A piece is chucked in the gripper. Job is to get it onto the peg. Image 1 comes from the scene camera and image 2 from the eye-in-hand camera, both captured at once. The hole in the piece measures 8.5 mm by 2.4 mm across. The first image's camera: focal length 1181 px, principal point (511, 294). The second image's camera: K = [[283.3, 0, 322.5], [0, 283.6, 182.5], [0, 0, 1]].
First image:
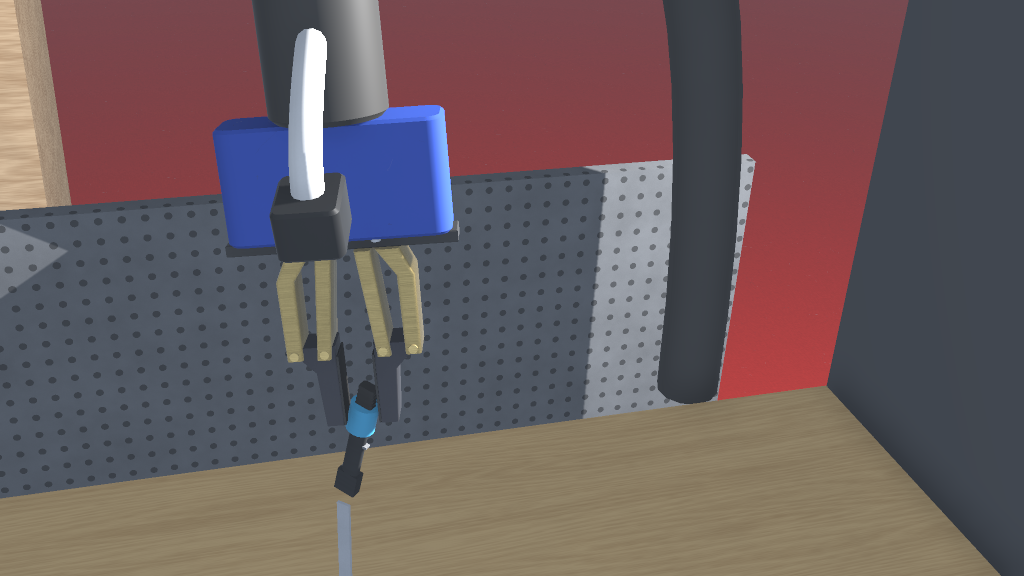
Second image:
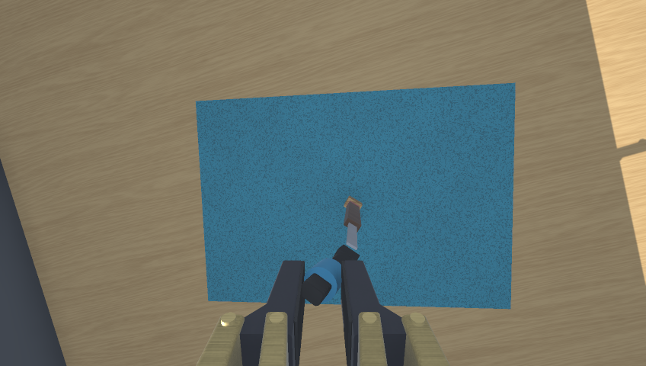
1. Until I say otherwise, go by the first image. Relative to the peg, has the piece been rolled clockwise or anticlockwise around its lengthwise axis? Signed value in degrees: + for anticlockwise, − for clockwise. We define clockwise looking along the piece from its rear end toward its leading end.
1
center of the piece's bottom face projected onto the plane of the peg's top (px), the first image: (346, 500)
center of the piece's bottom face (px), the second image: (349, 253)
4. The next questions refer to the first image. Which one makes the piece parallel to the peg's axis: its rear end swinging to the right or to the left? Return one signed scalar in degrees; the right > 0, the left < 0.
-10
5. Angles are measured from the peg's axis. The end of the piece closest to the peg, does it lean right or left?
It leans left.
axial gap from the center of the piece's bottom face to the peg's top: 7.5 mm
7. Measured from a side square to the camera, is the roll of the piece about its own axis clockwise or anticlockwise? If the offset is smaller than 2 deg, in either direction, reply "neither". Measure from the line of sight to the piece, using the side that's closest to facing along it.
clockwise
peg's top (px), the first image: (343, 503)
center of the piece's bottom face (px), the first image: (346, 489)
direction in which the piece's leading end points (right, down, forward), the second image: [0.29, 0.03, 0.96]
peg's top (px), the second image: (351, 246)
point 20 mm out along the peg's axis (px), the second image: (351, 256)
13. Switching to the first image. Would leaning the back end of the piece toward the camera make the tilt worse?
Yes
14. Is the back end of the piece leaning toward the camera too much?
Yes
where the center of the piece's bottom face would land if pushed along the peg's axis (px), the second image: (349, 250)
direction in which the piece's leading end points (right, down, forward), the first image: [-0.23, 0.79, 0.56]
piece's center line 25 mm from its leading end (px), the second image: (340, 263)
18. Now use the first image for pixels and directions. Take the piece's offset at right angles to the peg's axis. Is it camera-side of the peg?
No.
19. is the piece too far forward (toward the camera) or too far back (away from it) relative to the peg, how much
too far back, 2.6 mm
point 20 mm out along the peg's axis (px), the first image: (342, 474)
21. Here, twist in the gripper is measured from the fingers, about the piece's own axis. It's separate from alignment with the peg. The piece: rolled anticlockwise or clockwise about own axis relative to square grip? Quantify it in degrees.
31 deg clockwise
